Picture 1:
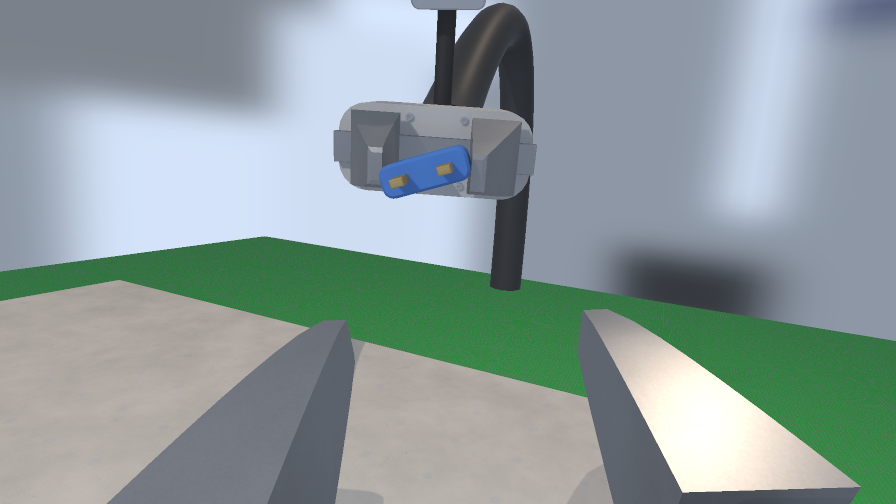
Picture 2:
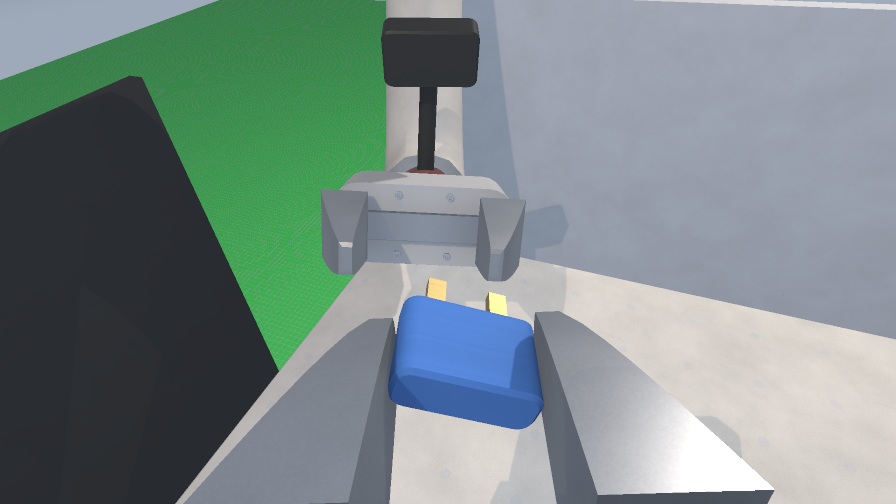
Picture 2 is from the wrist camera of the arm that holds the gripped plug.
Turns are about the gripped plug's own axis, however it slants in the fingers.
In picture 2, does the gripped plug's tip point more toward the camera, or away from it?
away
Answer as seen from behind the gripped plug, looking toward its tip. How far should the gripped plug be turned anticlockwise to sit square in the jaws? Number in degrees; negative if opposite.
19
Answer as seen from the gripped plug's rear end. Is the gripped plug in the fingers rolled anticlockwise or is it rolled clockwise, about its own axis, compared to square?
clockwise
